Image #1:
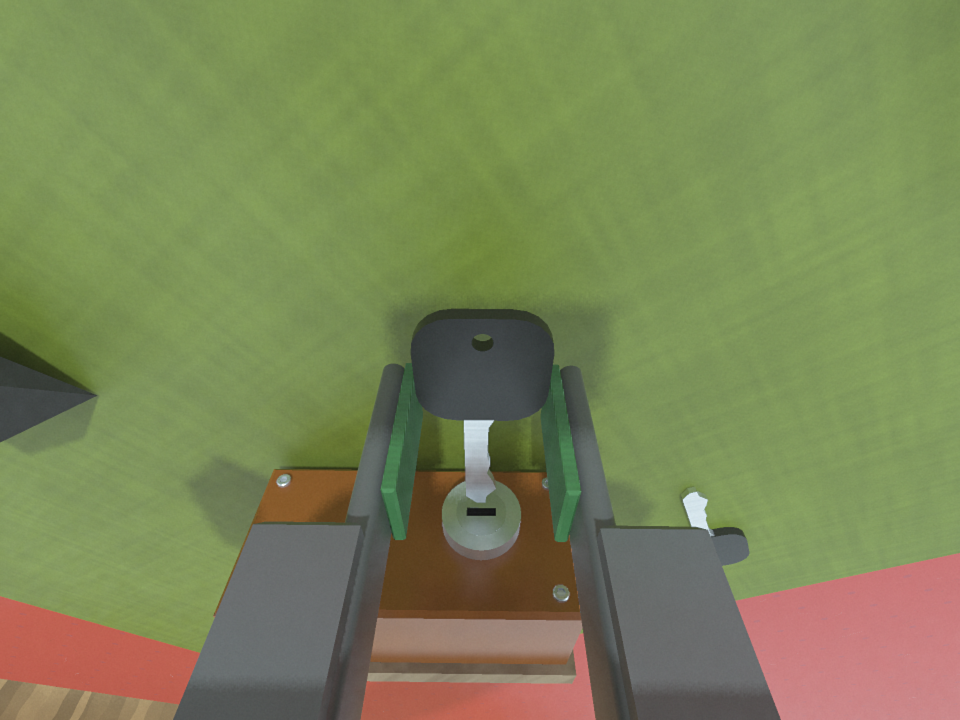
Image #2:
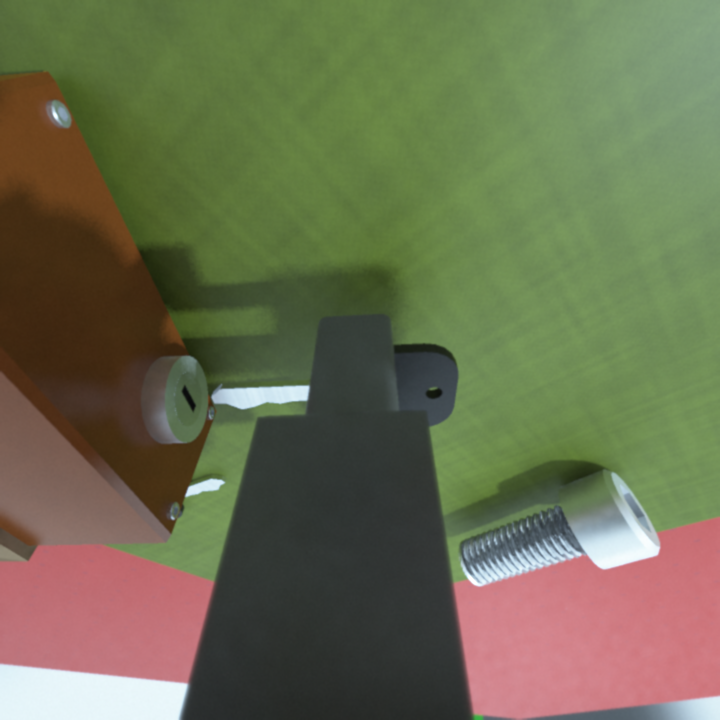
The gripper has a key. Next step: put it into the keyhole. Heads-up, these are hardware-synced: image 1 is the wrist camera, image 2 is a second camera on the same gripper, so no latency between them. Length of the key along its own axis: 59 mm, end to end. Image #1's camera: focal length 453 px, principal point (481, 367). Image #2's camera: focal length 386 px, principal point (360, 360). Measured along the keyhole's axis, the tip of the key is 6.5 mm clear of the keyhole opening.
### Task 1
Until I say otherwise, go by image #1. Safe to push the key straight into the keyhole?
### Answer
Yes. It's lined up and straight, so push it straight in.
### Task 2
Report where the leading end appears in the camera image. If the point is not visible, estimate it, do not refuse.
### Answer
(480, 498)
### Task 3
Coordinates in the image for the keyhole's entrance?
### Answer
(481, 511)
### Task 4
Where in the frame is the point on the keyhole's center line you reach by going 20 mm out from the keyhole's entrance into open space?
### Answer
(481, 468)
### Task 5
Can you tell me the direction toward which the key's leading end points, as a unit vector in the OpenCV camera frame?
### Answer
[-0.01, 0.74, 0.67]
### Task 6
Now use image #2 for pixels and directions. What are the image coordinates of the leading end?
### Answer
(214, 397)
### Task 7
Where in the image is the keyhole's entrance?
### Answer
(188, 398)
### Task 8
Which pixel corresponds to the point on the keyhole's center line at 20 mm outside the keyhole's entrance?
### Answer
(268, 395)
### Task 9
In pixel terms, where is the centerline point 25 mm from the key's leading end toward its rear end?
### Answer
(314, 393)
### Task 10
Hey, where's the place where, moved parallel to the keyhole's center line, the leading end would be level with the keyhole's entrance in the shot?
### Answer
(188, 398)
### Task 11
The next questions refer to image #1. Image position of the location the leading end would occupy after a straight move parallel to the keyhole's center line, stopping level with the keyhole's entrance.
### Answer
(480, 511)
